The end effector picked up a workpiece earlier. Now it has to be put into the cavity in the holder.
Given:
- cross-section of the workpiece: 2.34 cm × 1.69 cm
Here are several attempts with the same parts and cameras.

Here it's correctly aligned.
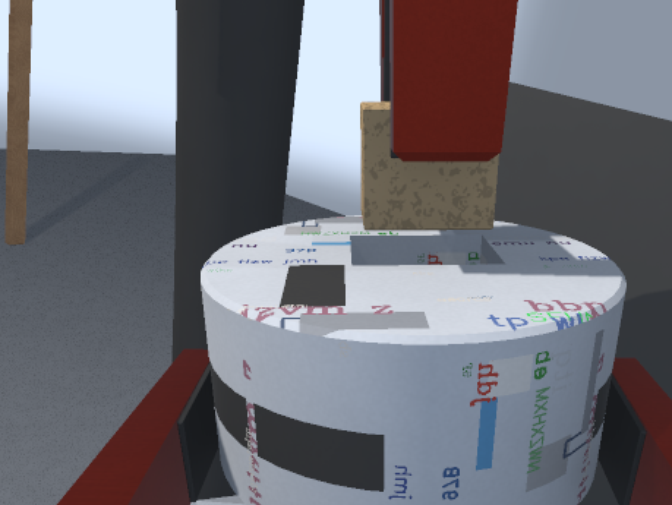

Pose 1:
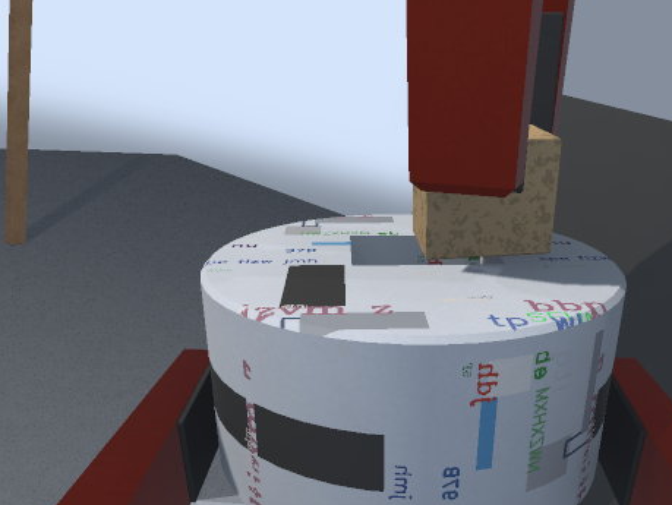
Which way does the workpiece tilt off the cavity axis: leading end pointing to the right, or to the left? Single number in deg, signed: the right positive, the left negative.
+1

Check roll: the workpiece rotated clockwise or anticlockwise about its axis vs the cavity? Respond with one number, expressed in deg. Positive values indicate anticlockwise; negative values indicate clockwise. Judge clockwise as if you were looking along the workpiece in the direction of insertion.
+2

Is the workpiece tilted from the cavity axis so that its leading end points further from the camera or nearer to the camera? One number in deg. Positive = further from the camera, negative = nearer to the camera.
+3

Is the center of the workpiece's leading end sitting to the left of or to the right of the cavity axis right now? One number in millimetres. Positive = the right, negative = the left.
+10.8

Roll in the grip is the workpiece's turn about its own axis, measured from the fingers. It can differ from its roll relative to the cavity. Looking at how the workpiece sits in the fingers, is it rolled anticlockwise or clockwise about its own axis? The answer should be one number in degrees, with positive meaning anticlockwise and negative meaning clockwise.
+28
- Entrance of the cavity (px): (422, 249)
